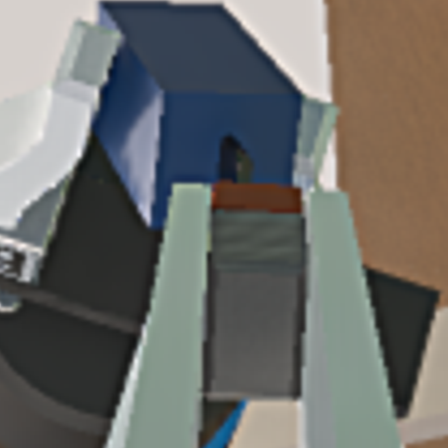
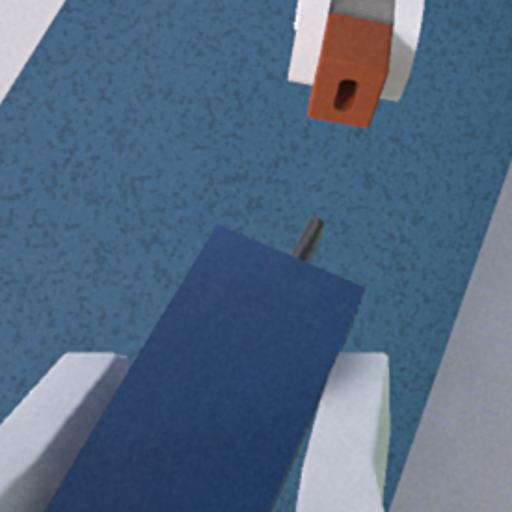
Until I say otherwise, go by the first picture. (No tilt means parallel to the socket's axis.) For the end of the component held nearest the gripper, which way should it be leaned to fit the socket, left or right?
right
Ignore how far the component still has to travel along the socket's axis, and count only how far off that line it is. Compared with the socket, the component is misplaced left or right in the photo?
Left
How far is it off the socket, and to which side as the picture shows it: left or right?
1 mm to the left
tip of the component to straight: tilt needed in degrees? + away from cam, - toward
-6°
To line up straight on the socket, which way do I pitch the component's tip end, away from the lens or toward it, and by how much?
Toward the lens, 6°
